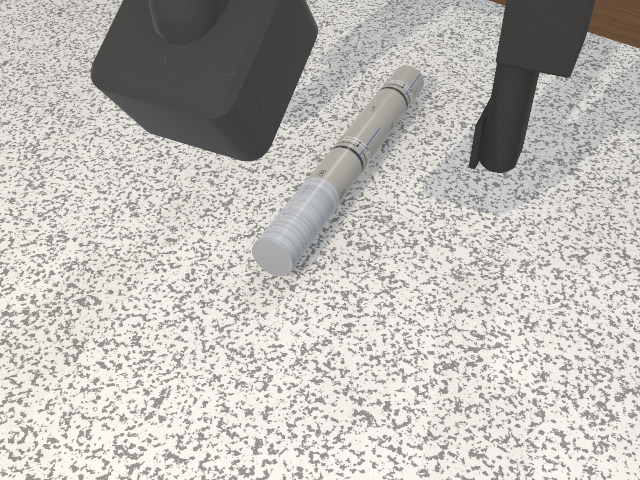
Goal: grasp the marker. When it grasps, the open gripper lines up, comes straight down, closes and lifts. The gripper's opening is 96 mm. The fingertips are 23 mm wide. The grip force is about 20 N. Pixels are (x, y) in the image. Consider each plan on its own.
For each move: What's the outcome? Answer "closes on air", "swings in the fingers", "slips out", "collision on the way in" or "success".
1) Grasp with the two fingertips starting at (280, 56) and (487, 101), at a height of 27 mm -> closes on air
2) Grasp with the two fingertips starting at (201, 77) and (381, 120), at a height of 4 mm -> collision on the way in
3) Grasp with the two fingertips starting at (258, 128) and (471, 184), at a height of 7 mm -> success
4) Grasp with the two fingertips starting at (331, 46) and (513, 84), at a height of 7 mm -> closes on air
